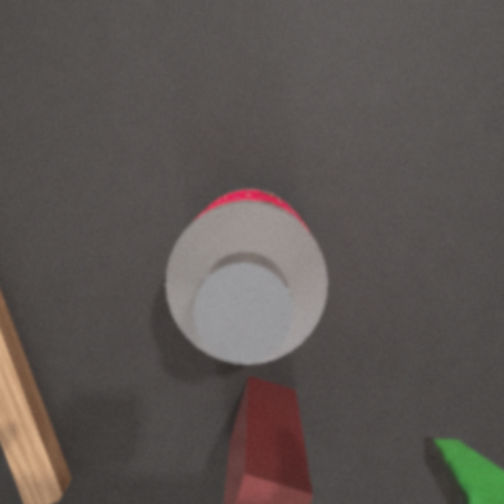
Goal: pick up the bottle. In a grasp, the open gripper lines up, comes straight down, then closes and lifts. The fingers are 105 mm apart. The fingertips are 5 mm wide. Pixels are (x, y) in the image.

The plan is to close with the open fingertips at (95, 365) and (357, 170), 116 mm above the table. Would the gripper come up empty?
Yes
